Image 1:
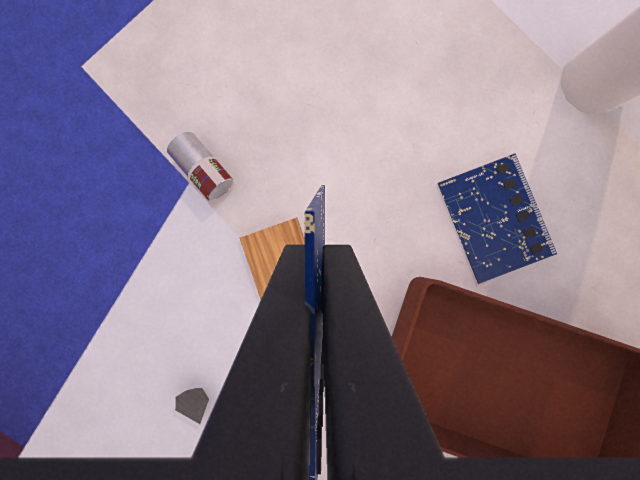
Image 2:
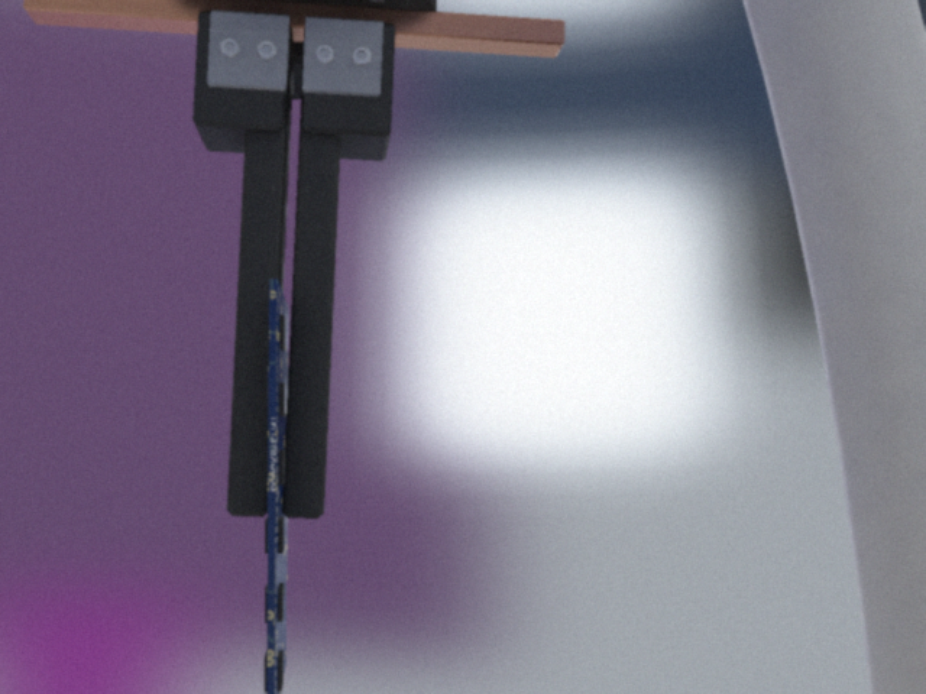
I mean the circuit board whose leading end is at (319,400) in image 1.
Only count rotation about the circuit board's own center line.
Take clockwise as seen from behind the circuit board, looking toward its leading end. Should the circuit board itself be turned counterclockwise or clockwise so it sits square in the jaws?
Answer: counterclockwise
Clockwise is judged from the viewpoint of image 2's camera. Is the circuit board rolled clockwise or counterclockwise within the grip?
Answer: counterclockwise
